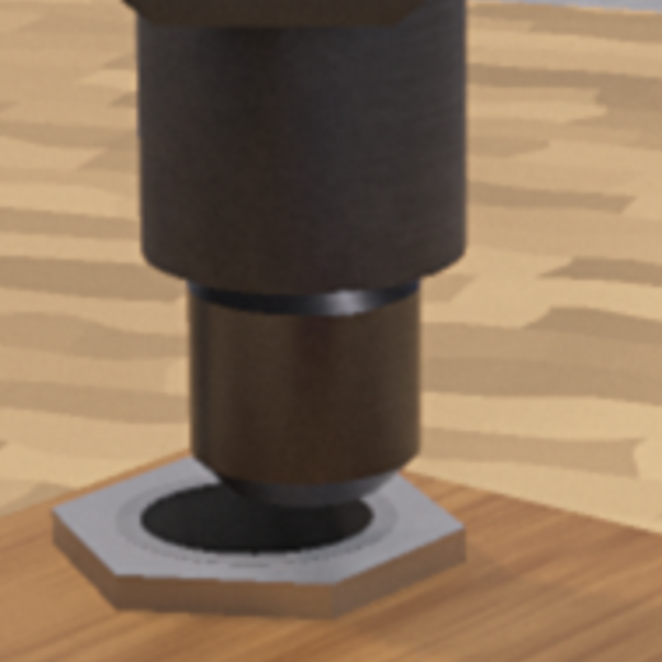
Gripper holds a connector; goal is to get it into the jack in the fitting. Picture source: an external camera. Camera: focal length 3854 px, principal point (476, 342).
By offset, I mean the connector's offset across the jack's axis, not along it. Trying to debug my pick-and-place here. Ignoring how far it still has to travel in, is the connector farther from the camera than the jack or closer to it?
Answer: Closer
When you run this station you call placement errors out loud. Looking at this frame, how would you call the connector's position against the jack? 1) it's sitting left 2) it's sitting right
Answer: 2
